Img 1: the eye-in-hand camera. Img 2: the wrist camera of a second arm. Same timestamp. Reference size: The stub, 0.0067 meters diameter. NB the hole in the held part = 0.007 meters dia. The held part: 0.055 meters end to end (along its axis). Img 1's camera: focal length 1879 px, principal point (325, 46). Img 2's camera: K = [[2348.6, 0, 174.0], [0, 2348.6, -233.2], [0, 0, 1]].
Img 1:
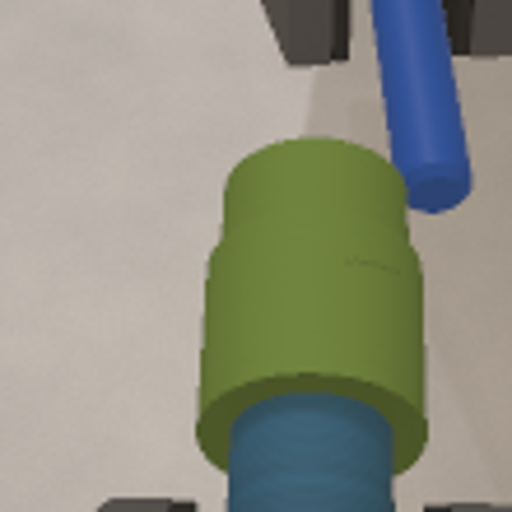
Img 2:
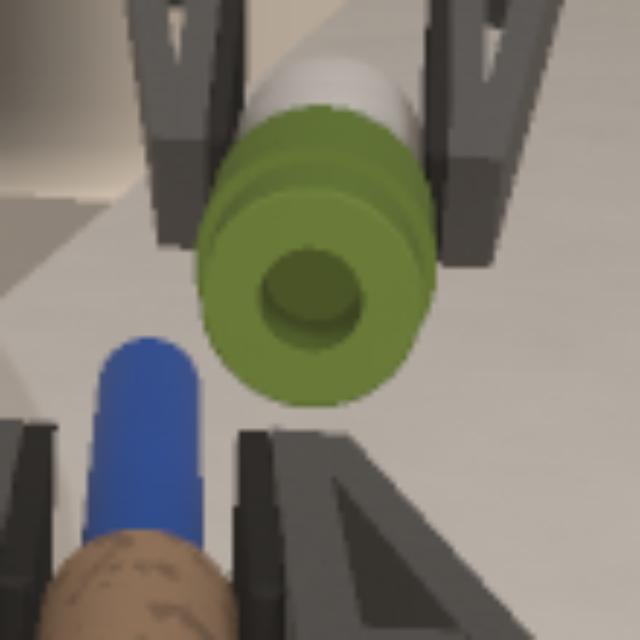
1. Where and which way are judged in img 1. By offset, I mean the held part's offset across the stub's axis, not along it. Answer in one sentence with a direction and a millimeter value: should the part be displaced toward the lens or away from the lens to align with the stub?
It should be displaced 6.2 mm away from the lens.
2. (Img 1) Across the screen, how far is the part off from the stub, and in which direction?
9.9 mm to the left
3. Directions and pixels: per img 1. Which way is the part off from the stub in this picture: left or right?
left
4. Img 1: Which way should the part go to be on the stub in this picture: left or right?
right
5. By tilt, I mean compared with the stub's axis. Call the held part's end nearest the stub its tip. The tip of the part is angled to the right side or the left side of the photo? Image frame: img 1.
It is angled to the right side.
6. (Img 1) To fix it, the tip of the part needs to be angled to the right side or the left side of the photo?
It needs to be angled to the left side.
